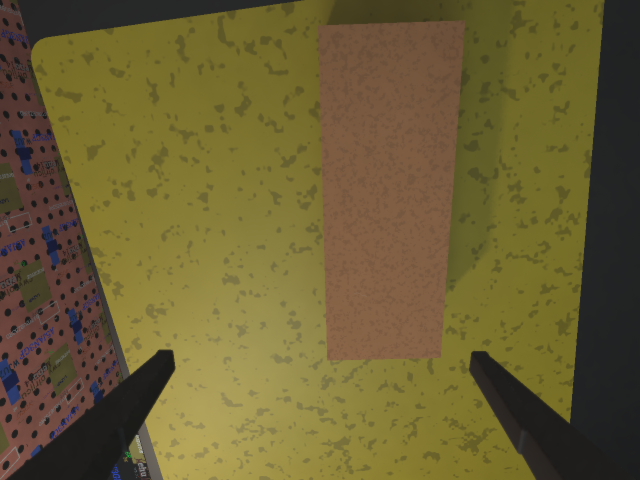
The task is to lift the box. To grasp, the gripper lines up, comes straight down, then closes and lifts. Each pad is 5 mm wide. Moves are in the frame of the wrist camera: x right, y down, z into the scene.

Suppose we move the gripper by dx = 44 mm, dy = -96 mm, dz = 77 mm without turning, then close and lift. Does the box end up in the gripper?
Yes
